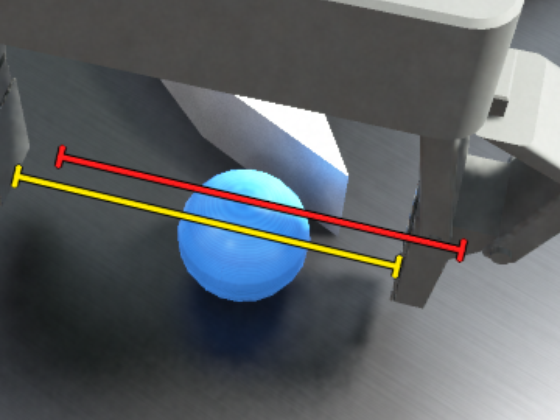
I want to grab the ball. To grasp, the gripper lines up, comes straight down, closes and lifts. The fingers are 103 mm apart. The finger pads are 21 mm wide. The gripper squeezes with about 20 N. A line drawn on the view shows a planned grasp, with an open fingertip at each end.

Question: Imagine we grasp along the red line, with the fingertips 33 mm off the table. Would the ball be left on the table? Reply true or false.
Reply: true
